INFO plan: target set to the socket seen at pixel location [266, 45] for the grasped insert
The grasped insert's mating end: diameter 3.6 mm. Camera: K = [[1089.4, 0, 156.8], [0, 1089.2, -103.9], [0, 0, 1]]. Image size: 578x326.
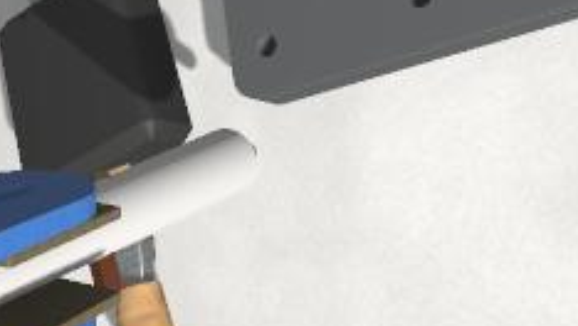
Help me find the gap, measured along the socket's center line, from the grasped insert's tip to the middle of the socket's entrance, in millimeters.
9.0 mm
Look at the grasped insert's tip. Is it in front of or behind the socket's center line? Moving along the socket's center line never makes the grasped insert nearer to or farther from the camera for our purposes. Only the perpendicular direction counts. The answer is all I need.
In front
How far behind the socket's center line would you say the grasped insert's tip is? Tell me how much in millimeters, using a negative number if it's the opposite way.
-7.6
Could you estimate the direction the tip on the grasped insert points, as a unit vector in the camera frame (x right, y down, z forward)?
[0.52, 0.00, 0.85]
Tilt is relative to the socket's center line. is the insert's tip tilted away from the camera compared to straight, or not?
yes
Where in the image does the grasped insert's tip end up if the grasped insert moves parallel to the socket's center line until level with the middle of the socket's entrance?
(278, 158)
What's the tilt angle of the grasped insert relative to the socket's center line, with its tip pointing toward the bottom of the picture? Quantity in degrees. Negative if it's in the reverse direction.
-15
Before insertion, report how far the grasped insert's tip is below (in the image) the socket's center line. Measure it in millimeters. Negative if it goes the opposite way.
18.9
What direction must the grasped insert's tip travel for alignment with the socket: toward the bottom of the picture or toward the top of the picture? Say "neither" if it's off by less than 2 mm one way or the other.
Up
